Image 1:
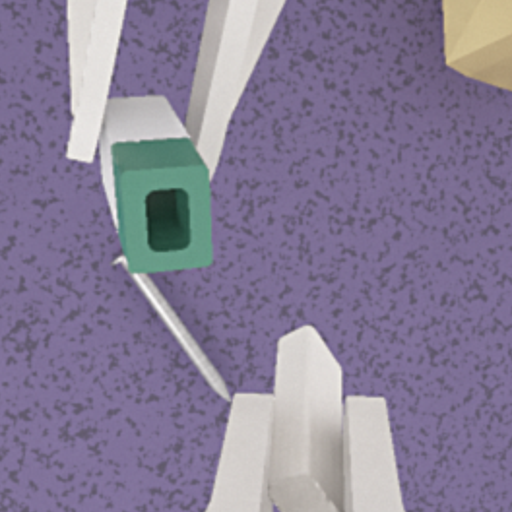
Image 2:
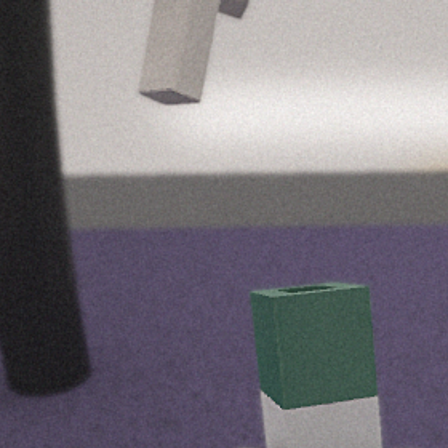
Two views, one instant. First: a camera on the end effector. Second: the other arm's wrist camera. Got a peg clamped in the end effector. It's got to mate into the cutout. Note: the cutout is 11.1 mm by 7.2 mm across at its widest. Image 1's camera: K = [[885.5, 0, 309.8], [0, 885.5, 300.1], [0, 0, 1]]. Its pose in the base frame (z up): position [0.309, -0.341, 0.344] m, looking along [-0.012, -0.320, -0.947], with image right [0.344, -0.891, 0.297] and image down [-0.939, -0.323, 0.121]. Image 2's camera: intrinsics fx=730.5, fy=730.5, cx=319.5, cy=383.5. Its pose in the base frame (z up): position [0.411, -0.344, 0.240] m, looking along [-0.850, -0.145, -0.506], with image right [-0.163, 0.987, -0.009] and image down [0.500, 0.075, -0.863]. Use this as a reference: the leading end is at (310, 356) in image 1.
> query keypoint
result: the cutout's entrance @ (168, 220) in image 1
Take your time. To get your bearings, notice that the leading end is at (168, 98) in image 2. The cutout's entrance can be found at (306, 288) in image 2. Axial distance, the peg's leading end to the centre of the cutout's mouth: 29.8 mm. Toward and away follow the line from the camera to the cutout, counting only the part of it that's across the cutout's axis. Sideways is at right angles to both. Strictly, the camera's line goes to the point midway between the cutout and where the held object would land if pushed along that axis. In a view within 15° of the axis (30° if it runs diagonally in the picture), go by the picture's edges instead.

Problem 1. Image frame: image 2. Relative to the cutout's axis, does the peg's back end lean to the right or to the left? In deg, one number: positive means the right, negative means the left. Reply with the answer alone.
17
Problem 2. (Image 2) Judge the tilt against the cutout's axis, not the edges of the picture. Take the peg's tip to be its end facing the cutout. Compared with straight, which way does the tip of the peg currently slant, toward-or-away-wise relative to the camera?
Toward the camera
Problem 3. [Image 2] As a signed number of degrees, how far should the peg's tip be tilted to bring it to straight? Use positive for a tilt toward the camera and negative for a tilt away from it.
-4°
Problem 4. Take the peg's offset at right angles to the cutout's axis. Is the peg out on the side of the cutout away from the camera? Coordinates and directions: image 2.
Yes
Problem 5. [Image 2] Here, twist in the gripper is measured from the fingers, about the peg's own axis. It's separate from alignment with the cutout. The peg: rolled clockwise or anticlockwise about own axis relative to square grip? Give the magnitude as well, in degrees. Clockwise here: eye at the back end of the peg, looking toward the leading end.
32 degrees anticlockwise
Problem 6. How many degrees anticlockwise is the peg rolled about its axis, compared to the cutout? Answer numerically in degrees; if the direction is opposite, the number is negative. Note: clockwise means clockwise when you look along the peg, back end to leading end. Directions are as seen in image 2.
32
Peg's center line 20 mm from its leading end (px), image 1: (307, 440)
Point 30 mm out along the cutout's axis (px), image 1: (203, 302)
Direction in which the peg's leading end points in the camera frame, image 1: [0.01, -0.48, 0.88]
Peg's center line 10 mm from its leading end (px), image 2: (181, 30)
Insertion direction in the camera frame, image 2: [0.09, 0.98, 0.19]
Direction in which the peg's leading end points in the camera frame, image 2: [-0.20, 0.98, 0.09]
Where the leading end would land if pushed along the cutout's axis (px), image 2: (193, 296)
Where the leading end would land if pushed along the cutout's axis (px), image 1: (260, 271)
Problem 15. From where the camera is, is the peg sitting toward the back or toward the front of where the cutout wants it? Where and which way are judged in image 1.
back
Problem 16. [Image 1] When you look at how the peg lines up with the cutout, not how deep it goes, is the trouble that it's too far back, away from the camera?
Yes
